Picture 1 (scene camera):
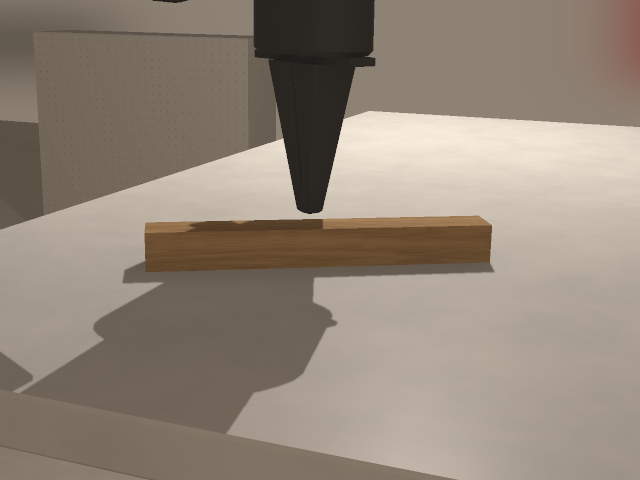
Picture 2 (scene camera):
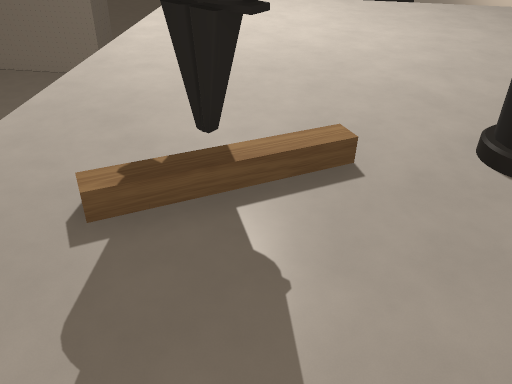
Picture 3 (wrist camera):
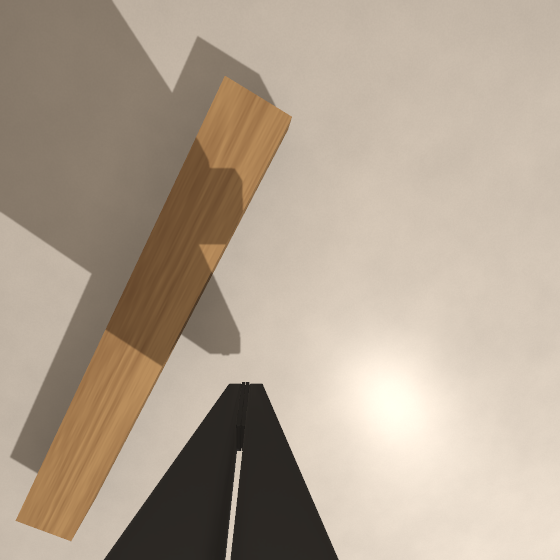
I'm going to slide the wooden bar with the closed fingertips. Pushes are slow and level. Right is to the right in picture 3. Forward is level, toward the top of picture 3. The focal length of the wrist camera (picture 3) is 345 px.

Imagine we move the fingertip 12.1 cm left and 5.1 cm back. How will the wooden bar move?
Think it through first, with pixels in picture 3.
The push goes from (245, 392) to (17, 484).
In picture 3, it goes mostly left.
The center of mass is at (146, 333). Projected to the push's height, it's at (139, 340).
The push's line passes below the center of mass.
Pushing left, below the center of mass, turns it clockwise.
Answer: It slides, and turns clockwise by about 15° (seen from above).

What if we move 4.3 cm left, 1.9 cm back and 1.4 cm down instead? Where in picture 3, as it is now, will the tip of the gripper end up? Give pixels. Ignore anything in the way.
(170, 411)

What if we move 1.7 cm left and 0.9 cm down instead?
(215, 383)

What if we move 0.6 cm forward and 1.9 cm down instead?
(247, 363)

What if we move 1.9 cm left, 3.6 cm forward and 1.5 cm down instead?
(209, 315)
